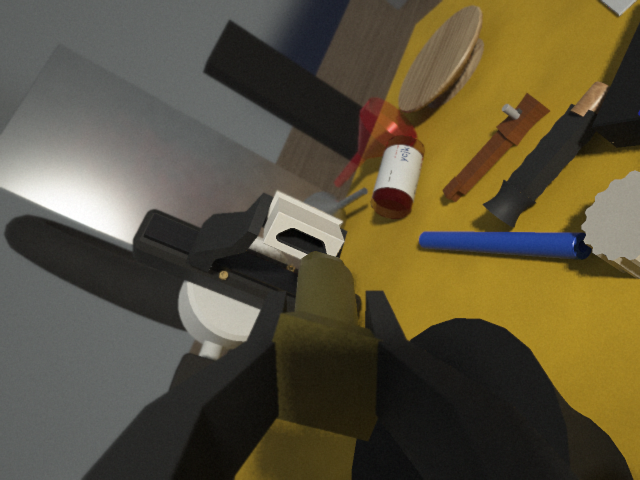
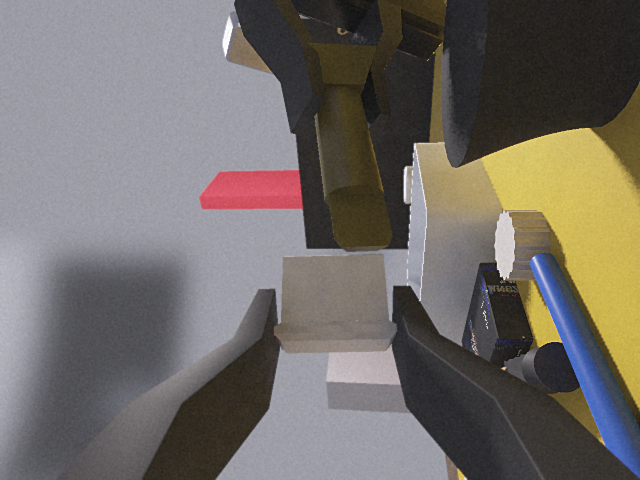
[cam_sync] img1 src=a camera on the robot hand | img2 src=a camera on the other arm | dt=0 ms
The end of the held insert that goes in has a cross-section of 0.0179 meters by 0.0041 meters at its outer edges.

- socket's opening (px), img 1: (304, 242)
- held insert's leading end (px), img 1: (325, 258)
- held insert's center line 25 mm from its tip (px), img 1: (325, 286)
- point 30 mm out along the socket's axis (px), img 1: (308, 278)
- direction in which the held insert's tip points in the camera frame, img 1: [0.01, -0.33, 0.95]
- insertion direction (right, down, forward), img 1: [-0.08, -0.37, 0.92]
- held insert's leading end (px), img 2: (363, 248)
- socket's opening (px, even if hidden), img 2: (333, 264)
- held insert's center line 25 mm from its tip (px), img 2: (351, 179)
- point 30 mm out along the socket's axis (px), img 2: (330, 180)
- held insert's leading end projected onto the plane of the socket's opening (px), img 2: (364, 263)
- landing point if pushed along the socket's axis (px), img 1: (324, 253)
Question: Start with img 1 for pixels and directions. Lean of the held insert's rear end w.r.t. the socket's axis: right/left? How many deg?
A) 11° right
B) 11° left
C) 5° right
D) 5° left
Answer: D
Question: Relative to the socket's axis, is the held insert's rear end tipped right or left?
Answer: left
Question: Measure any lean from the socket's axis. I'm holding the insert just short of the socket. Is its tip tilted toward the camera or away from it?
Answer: Away from the camera.
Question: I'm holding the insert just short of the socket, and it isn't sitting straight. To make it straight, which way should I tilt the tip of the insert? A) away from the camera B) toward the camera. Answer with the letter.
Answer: B
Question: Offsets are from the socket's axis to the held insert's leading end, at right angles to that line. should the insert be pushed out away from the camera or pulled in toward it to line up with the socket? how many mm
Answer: pulled in toward the camera, 5.9 mm
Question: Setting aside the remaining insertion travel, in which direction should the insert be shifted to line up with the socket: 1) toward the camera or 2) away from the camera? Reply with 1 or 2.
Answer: 1
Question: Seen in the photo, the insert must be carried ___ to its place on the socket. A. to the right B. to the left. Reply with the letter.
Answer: B
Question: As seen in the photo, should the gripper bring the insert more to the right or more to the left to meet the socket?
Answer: It should bring it more to the left.
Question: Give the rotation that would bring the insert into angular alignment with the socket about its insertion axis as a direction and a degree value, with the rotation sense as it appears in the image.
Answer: clockwise 10 deg
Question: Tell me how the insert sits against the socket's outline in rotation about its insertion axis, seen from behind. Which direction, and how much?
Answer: Counterclockwise, 10 degrees
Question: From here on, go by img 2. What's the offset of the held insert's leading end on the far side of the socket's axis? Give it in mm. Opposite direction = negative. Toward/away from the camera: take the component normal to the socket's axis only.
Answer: -0.2
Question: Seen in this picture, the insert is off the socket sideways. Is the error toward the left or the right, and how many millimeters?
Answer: Toward the right, 9.2 mm
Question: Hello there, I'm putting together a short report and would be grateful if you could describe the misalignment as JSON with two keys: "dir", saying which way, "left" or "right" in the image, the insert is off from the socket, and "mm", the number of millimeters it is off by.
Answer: {"dir": "right", "mm": 9.2}
